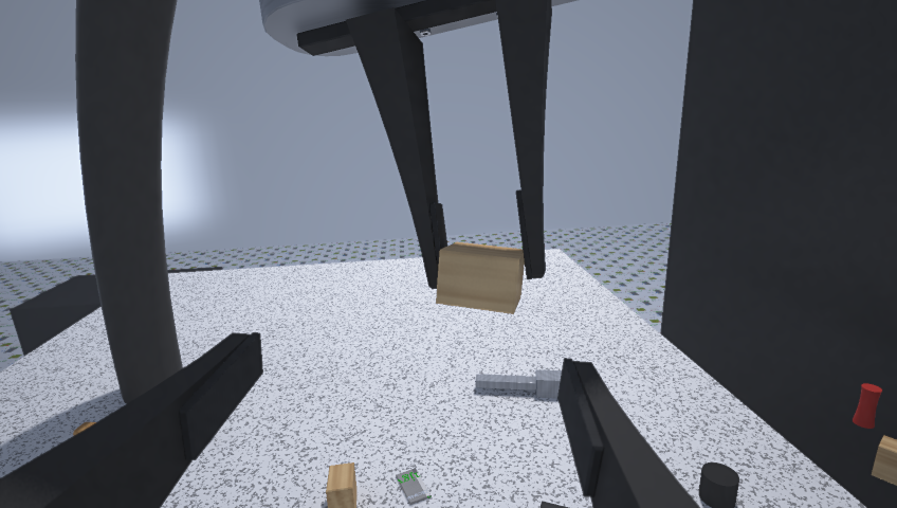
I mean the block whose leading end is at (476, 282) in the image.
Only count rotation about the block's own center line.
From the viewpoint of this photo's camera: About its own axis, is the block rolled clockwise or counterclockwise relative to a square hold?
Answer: Clockwise

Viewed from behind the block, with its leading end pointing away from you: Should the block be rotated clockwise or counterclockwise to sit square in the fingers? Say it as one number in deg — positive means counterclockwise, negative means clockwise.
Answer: -13.2
